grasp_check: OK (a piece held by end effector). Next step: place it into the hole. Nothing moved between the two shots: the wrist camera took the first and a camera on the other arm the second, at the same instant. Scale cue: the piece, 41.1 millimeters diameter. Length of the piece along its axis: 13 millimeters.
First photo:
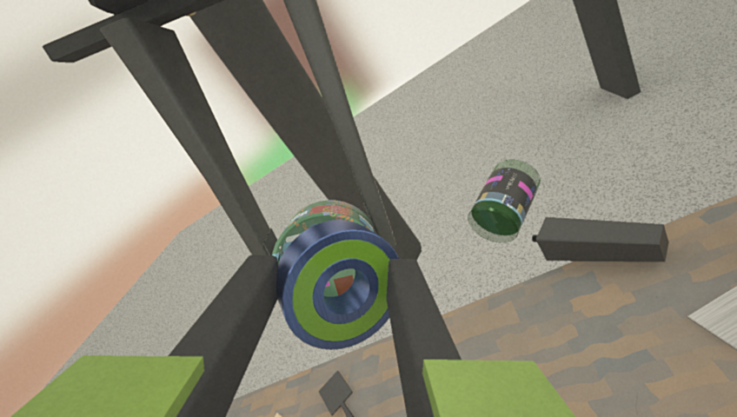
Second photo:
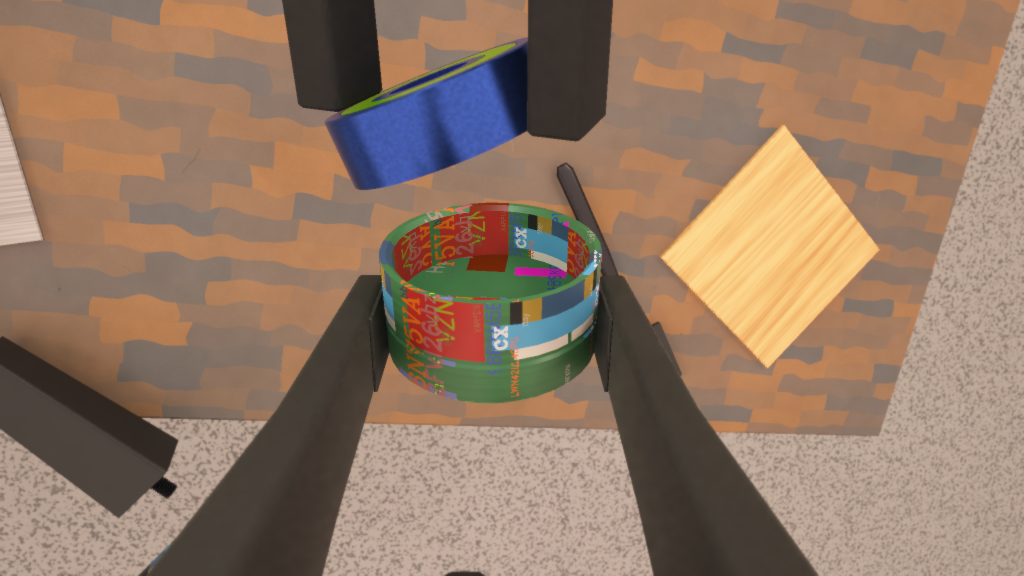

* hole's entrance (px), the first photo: (327, 265)
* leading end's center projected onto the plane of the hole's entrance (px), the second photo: (459, 255)
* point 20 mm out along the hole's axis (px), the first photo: (323, 287)
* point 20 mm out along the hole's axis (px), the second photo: (489, 156)
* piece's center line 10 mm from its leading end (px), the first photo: (344, 288)
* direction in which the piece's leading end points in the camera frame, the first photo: [-0.40, -0.22, 0.89]
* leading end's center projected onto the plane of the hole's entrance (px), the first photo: (337, 251)
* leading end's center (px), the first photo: (334, 276)
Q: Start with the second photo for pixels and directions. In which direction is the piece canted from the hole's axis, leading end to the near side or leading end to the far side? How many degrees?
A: 9° to the near side
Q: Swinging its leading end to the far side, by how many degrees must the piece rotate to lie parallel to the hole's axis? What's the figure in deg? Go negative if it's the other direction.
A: 9
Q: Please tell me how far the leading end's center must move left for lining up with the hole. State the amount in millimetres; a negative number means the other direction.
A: -7
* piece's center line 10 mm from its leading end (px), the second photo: (434, 93)
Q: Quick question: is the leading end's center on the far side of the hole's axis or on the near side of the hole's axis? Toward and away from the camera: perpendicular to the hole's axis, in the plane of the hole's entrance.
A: near side
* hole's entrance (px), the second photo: (490, 246)
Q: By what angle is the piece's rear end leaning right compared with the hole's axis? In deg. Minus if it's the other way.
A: -20
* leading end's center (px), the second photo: (454, 143)
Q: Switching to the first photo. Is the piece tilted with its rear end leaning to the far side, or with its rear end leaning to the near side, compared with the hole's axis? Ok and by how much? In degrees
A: 4° to the near side
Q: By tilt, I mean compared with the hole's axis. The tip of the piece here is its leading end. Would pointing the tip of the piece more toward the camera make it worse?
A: No
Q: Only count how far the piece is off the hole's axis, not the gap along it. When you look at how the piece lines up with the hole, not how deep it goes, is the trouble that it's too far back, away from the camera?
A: No
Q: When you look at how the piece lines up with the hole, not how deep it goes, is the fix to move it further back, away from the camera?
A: Yes
